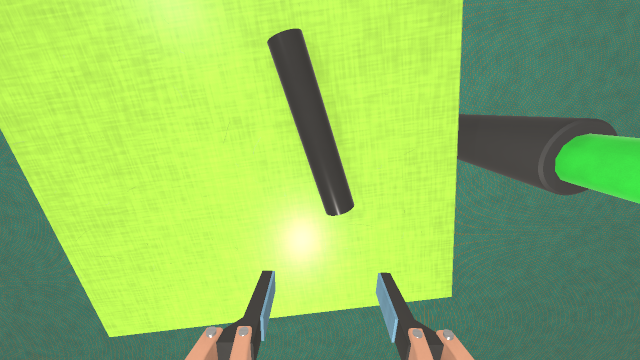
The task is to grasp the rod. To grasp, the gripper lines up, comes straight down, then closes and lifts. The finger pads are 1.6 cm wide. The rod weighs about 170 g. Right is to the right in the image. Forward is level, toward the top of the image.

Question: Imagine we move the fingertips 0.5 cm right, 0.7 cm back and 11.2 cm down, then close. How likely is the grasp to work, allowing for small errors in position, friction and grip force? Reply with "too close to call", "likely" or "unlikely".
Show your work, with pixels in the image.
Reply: Open fingertips: (296, 217) and (356, 218)
Their height above the table: 3.2 cm
Way in: clear.
The fingers overlap it by 0.4 cm from their tips.
They meet a corner or a slope.
That's too steep for friction to hold.
Answer: unlikely

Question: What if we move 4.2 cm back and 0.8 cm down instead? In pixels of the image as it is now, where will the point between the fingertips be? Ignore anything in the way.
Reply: (325, 320)

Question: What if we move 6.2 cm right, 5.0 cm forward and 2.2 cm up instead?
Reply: (445, 231)
